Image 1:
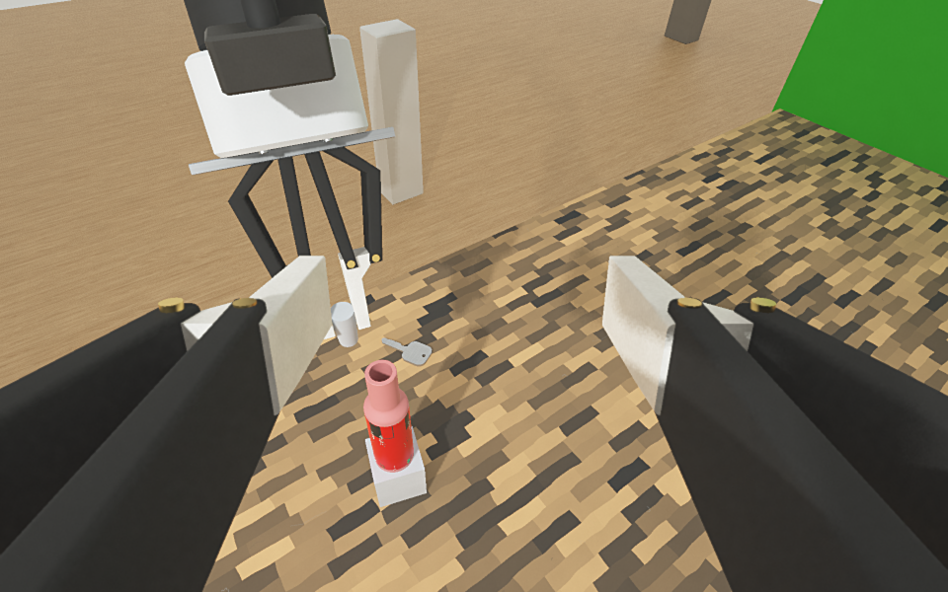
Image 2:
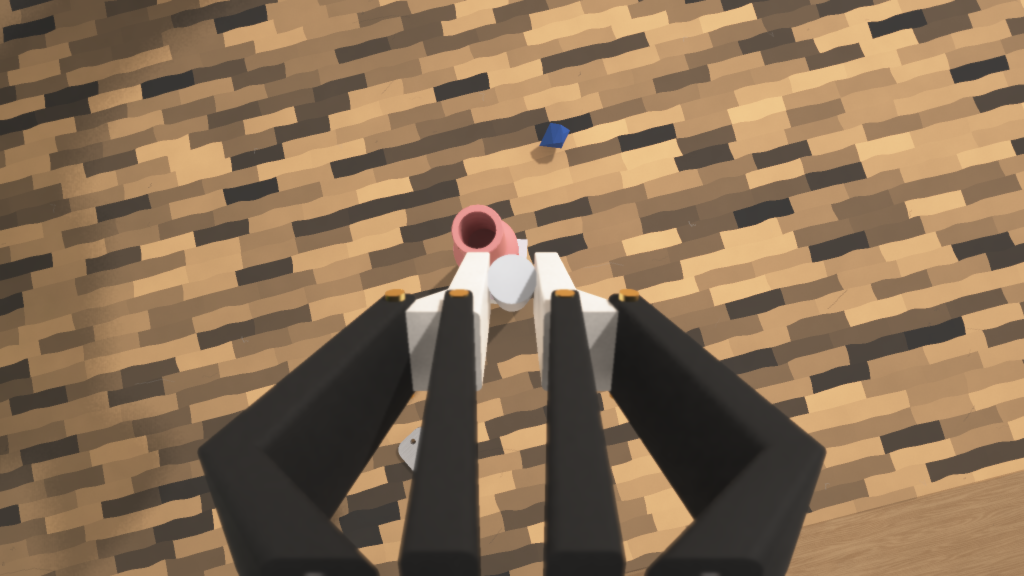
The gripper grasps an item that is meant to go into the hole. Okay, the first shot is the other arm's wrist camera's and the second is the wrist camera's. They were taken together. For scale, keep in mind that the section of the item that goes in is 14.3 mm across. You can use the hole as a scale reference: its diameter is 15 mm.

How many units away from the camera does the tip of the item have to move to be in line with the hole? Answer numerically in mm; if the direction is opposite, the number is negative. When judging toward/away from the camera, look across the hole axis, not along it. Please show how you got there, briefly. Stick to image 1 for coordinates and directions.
Image 1: tip at (348, 339), hole at (380, 372)
Image 2: tip at (512, 294), hole at (477, 230)
Let g be the gap along the axis, d the offset away from image 1's camera, and s the offset to the right in image 1
s ≈ -16.0 mm
In image 1 it looks 25.1 mm out along the axis: 0.6 g + 0.8 d + 0.03 s = 25.1
In image 2 it looks -26.6 mm out along the axis: 0.25 g - 0.85 d + 0.47 s = -26.6
Solving: g = 9.1 mm, d = 25.1 mm
Answer: -25.1
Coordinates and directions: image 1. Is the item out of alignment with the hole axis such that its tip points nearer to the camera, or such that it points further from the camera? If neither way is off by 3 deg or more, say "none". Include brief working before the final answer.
Tip at (348, 339)
20 mm back along its center line: (344, 321)
If it were straight, that would be at (344, 319)
The difference has a component of 1.9 px nearer to the camera
At about 1.15 px/mm, that's 1.9 / 1.15 = 1.7 mm
Its top leans asin(1.7 / 20) = 5° that way, so its tip points further from the camera
Answer: further
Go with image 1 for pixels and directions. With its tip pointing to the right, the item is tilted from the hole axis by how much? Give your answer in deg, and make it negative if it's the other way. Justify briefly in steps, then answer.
Tip at (348, 339)
20 mm back along its center line: (344, 321)
If it were straight, that would be at (344, 319)
The difference has a component of 0.6 px to the left
At about 1.63 px/mm, that's 0.6 / 1.63 = 0.4 mm
Its top leans asin(0.4 / 20) = 1° that way, so its tip points to the right
Answer: 1
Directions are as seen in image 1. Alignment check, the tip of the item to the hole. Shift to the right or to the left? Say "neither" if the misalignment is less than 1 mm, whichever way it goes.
right
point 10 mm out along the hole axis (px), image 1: (379, 362)
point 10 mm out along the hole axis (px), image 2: (474, 223)
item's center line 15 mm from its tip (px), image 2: (512, 287)
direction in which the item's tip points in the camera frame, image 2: [0.00, 0.18, 0.98]
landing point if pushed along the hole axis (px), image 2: (512, 296)
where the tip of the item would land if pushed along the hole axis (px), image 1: (350, 348)
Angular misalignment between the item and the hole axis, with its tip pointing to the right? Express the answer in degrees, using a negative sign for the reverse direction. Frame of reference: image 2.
-1
